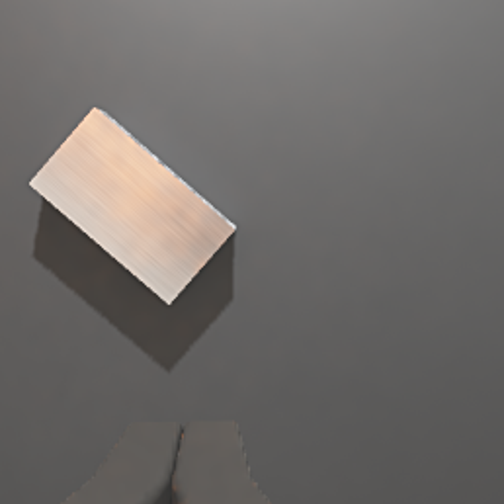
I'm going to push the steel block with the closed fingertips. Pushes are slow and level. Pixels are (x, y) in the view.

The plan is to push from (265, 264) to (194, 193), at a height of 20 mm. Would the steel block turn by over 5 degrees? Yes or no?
Yes
